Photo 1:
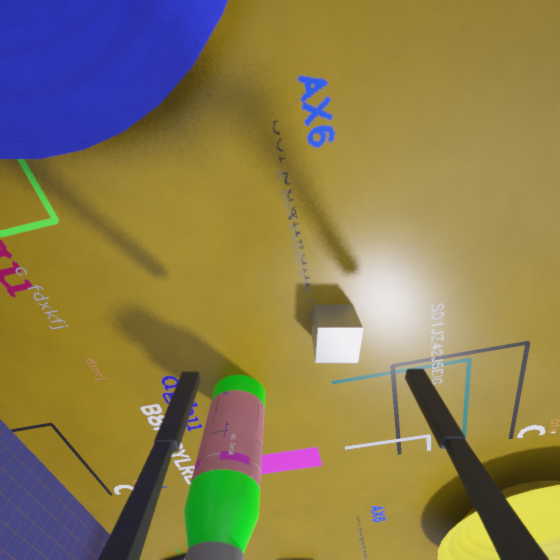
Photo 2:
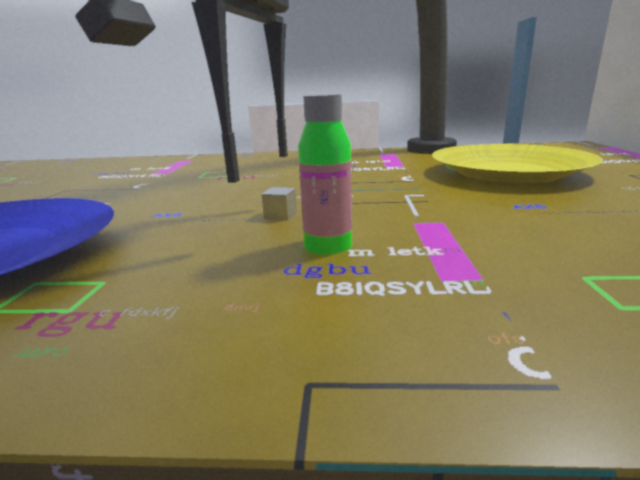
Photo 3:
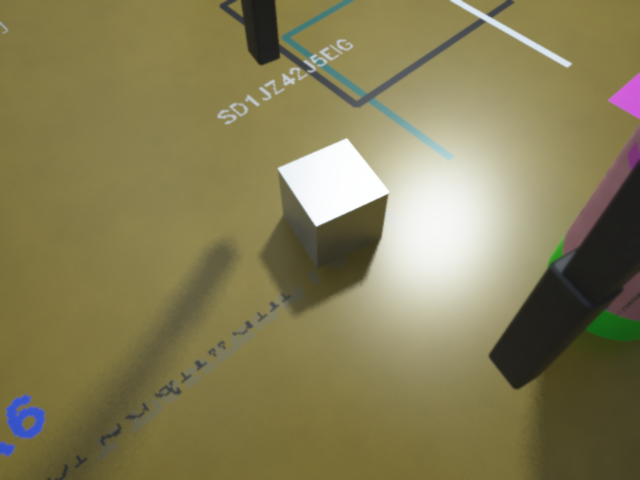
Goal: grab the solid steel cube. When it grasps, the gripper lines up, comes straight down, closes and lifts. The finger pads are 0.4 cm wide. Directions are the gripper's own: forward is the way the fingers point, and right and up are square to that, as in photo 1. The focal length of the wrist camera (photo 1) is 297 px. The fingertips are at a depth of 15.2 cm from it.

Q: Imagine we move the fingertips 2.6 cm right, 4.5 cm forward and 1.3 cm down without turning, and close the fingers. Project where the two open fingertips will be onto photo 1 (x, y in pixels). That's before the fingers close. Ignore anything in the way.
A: (258, 340) and (415, 337)

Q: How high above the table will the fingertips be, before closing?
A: 1.0 cm

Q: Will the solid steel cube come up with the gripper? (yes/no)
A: yes

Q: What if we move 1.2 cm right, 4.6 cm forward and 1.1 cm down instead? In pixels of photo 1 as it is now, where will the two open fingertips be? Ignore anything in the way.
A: (237, 336) and (394, 334)

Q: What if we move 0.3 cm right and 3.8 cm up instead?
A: (194, 312) and (425, 309)

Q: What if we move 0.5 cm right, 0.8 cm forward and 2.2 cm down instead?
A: (217, 395) and (402, 392)

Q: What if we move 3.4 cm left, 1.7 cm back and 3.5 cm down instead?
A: (136, 451) and (340, 448)

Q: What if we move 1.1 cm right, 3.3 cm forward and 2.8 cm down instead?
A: (234, 370) and (394, 368)

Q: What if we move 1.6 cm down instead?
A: (204, 398) and (399, 396)

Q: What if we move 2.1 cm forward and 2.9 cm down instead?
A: (214, 386) and (383, 384)
